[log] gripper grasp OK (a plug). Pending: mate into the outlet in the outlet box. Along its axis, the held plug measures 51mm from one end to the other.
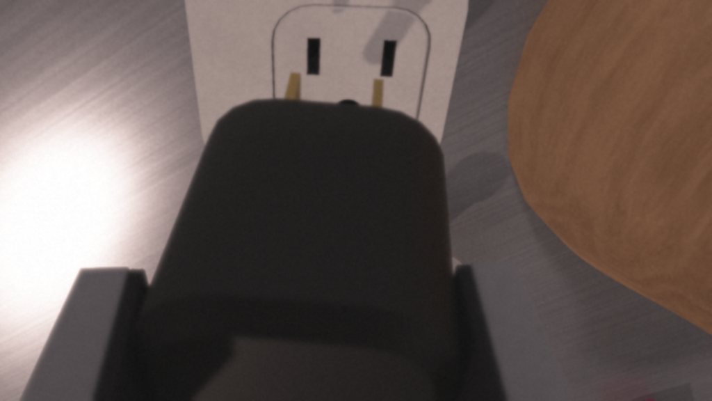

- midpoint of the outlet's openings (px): [349, 83]
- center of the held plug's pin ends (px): [335, 119]
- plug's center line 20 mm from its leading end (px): [323, 202]
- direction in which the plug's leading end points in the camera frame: [0.06, -0.67, 0.74]
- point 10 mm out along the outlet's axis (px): [352, 117]
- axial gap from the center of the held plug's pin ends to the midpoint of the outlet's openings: 0.011 m
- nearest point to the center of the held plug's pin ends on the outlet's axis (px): [353, 119]
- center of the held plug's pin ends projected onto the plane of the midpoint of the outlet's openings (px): [333, 84]
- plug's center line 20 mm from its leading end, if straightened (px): [341, 204]
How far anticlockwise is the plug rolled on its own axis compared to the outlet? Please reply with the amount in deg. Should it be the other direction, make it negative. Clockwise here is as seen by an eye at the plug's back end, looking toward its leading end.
1
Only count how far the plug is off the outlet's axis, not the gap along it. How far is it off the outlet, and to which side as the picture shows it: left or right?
3 mm to the left
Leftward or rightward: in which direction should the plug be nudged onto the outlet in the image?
Rightward
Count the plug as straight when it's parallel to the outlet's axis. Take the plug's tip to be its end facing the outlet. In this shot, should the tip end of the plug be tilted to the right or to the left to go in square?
It should be tilted to the left.
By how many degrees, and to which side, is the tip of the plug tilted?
7° to the right
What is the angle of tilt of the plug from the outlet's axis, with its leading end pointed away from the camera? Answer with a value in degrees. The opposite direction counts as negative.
1
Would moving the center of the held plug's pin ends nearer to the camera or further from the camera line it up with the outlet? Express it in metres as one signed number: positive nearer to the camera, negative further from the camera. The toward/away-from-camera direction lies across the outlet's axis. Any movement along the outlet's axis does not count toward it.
0.000
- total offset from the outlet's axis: 0.003 m
